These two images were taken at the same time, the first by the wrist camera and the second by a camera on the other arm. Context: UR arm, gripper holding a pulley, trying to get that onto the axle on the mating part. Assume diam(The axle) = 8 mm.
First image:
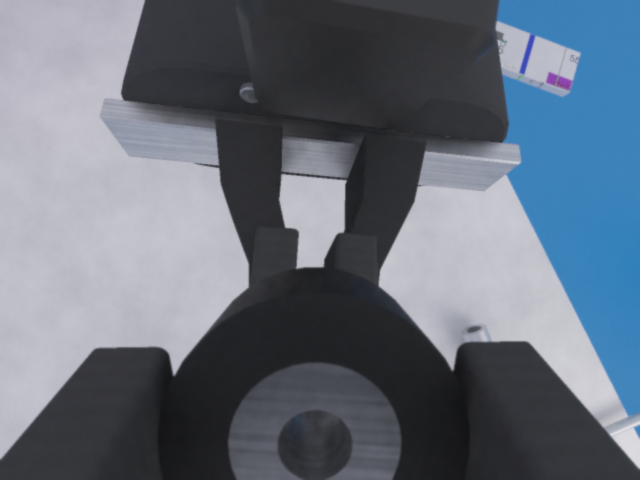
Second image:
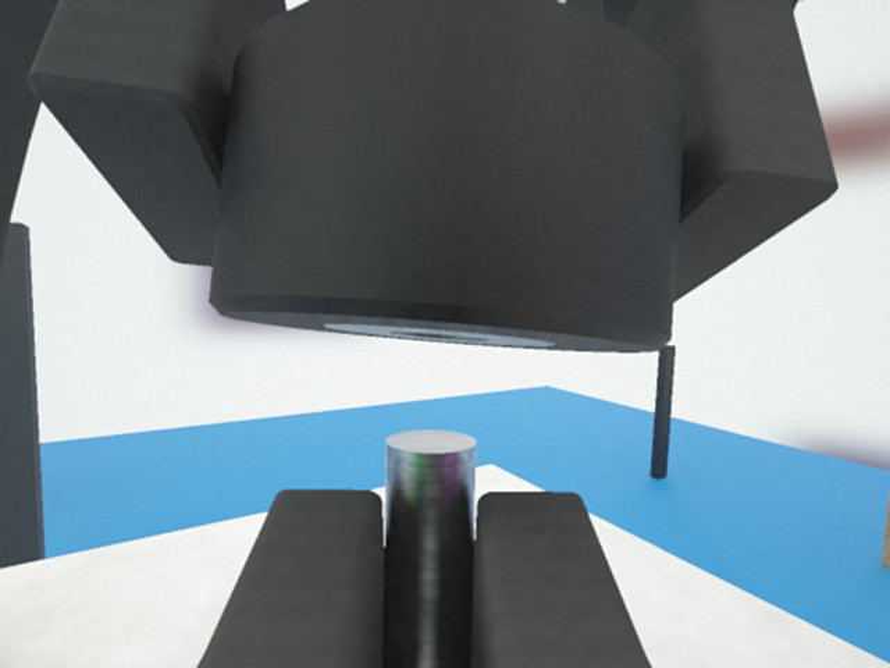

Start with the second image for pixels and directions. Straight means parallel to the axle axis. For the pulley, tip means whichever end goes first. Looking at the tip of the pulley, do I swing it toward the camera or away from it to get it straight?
Away
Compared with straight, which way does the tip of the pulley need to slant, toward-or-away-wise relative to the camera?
Away from the camera
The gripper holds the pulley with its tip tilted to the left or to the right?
The tip is tilted to the left.
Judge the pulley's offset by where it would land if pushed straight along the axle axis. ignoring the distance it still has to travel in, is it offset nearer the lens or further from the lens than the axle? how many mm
nearer the lens, 3.4 mm
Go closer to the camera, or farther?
Farther.
